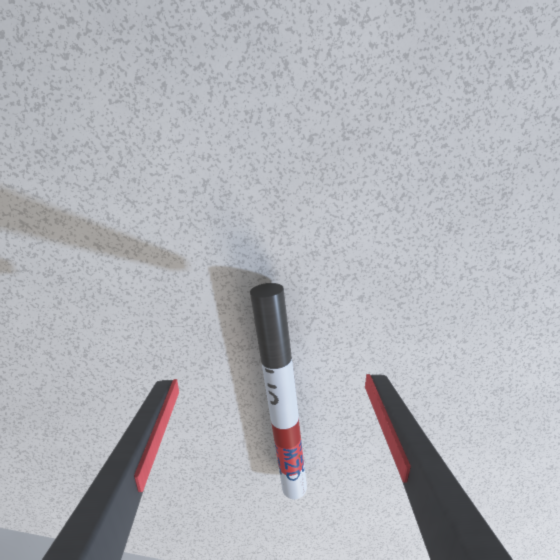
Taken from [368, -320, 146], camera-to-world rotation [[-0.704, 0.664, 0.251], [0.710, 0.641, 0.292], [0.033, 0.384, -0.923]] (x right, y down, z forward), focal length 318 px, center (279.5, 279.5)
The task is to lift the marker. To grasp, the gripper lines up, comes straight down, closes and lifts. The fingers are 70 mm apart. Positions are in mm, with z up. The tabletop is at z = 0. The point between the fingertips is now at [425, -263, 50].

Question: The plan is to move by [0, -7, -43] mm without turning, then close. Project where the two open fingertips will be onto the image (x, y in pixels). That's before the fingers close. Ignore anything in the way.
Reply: [189, 317] and [332, 314]

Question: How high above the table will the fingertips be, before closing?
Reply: 8 mm

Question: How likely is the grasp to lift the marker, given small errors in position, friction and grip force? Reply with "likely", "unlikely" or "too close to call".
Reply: too close to call
